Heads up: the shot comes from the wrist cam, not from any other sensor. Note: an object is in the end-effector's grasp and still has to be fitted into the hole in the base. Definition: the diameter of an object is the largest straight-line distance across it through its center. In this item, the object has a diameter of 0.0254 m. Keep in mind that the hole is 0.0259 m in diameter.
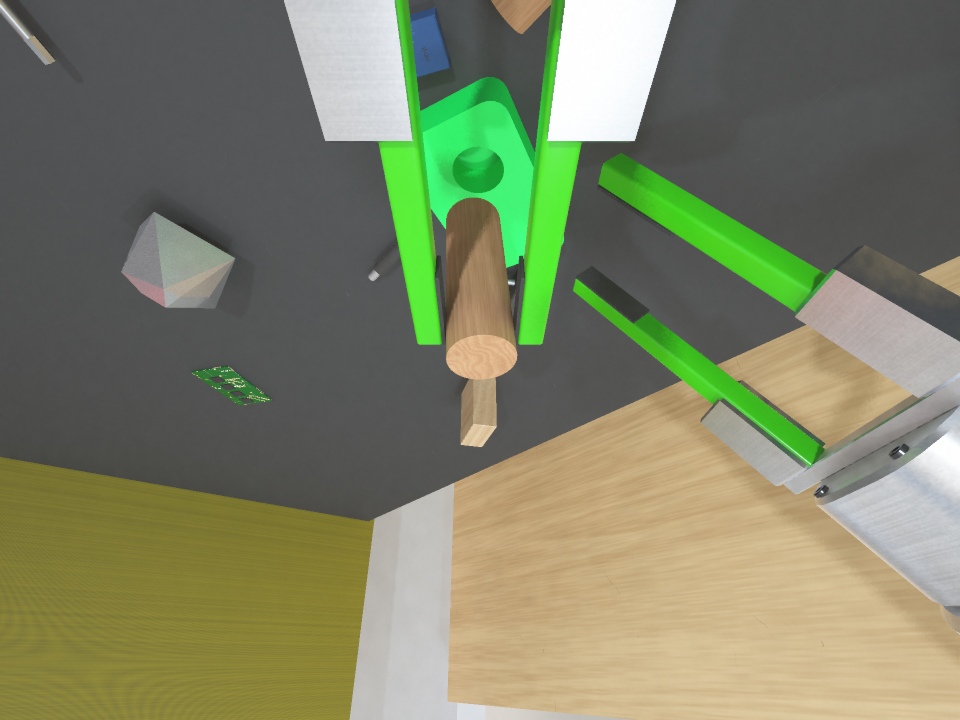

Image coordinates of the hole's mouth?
[478, 171]
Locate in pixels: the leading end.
[473, 221]
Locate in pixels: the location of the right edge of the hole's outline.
[504, 171]
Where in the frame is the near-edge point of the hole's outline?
[478, 146]
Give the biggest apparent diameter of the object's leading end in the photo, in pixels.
54 px
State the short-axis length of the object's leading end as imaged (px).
46 px
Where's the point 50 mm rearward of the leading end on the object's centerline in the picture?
[477, 295]
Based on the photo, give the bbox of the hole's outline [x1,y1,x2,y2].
[452, 146, 504, 193]
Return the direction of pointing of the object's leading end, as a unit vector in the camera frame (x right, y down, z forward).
[-0.05, -0.78, 0.62]
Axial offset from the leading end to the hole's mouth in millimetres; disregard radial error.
32.2 mm
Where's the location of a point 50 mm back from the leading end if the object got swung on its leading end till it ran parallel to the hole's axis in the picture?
[472, 303]
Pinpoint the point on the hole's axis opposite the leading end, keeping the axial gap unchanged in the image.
[478, 213]
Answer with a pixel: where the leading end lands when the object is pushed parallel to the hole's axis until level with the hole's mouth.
[473, 179]
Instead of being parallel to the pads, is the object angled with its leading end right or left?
left
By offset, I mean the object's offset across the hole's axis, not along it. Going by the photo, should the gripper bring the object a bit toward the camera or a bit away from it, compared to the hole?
A bit toward the camera, 4.8 mm.
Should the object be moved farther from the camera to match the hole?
No
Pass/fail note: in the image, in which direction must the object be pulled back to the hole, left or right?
Right
